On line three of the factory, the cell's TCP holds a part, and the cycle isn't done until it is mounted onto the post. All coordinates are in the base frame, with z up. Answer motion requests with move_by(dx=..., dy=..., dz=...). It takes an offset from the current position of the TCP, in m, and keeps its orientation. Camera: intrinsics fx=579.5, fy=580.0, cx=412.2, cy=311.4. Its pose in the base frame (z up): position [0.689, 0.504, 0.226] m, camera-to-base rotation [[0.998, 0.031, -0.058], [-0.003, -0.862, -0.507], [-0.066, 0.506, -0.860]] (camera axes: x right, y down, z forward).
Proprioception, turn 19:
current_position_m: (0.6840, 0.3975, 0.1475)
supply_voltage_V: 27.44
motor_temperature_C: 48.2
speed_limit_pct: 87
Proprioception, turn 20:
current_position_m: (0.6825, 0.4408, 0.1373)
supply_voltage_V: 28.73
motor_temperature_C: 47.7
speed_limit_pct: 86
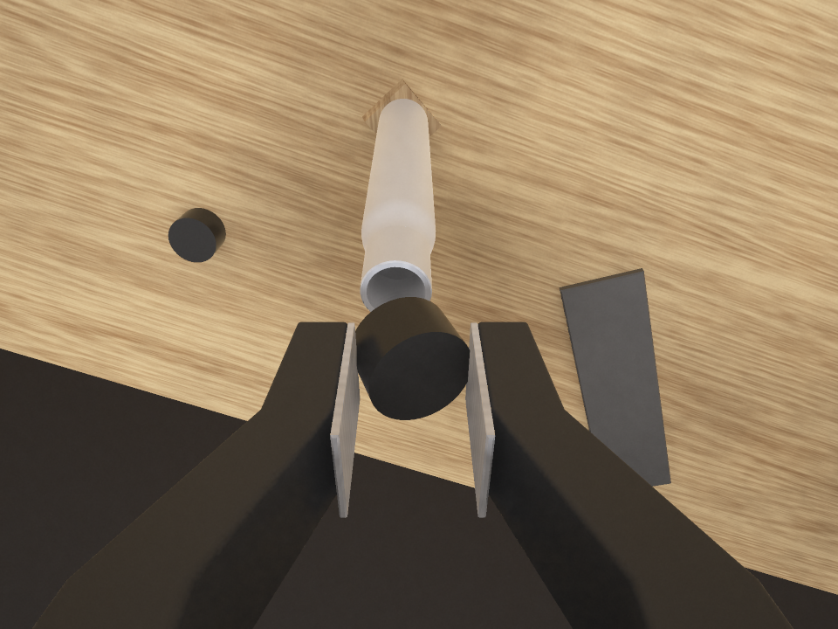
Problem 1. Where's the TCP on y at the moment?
0.4408 m
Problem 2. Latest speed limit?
86%
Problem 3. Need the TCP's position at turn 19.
(0.6840, 0.3975, 0.1475)
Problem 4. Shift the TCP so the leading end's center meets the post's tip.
move_by(dx=-0.0019, dy=0.0031, dz=-0.0134)
